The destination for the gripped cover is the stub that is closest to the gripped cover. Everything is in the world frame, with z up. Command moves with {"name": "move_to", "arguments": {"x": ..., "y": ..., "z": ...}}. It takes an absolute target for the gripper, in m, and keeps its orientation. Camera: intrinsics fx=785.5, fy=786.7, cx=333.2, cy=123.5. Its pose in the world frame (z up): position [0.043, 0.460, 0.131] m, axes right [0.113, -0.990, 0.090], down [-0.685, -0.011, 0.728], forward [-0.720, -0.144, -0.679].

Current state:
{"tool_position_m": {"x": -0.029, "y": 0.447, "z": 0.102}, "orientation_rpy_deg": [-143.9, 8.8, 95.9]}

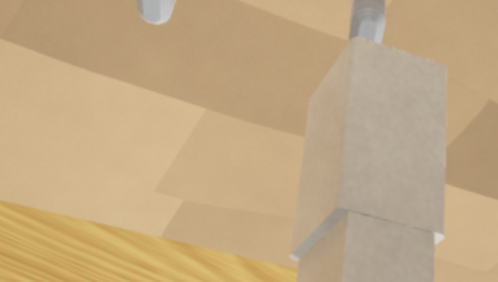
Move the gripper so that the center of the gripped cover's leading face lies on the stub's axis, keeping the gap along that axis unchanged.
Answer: {"name": "move_to", "arguments": {"x": -0.029, "y": 0.448, "z": 0.102}}
